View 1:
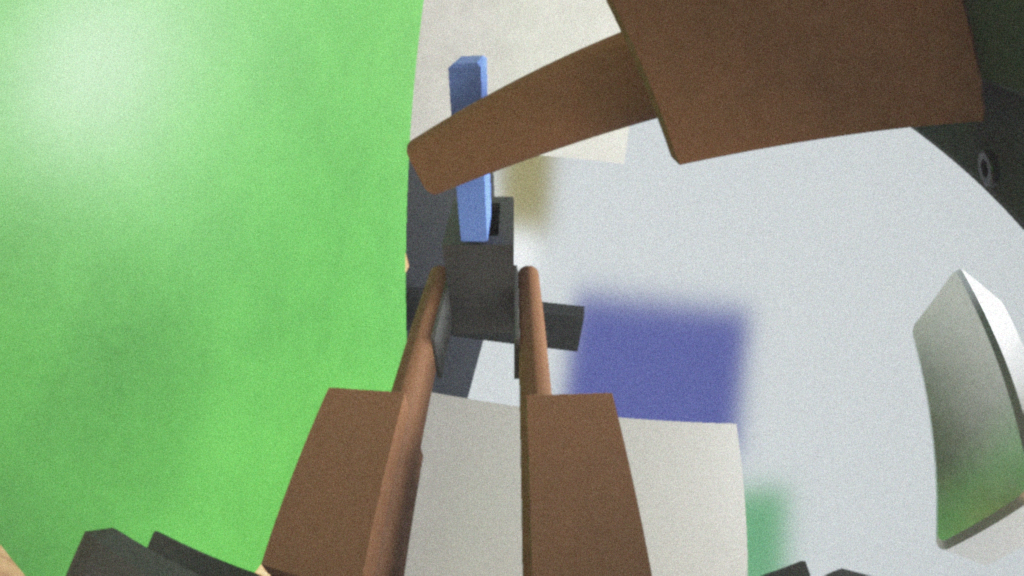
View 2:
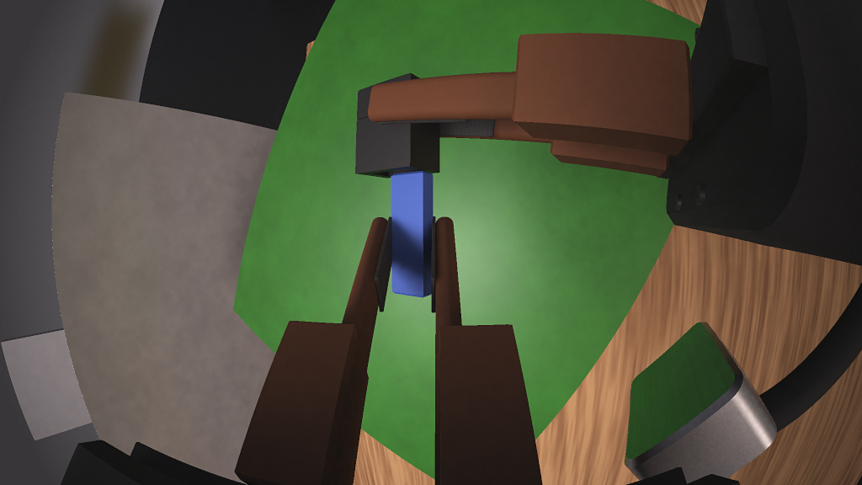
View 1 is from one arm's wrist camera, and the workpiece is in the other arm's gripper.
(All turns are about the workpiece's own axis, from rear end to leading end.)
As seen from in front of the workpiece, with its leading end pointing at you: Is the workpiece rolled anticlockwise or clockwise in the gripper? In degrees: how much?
31 degrees clockwise

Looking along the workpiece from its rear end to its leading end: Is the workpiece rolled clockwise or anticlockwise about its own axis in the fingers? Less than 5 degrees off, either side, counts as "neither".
Anticlockwise

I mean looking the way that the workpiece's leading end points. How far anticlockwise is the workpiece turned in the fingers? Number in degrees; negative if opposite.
+31
